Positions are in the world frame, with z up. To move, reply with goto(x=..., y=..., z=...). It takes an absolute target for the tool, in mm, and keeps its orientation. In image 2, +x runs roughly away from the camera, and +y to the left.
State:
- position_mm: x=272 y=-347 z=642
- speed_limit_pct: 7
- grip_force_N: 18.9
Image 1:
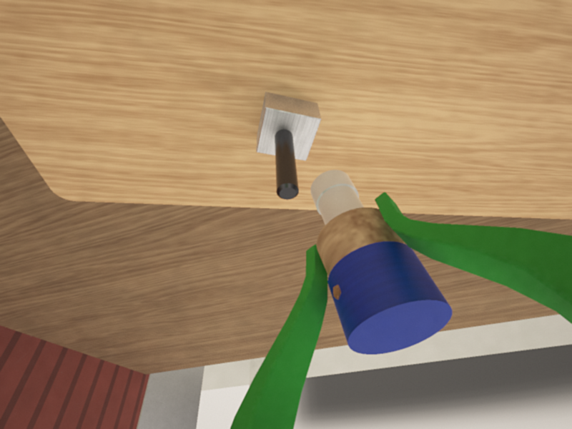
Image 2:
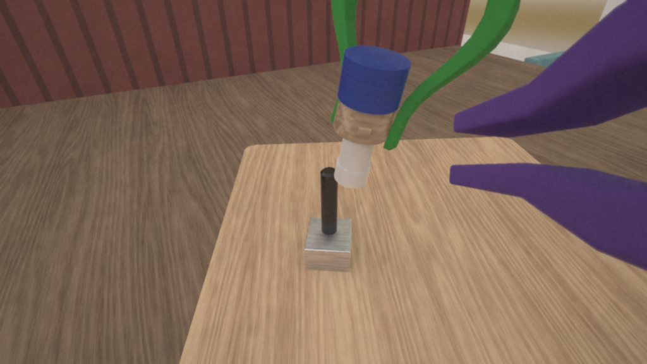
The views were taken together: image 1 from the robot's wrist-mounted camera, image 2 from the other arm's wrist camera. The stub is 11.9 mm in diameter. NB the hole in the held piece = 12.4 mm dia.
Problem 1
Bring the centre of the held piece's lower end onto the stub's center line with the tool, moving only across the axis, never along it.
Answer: goto(x=289, y=-333, z=642)
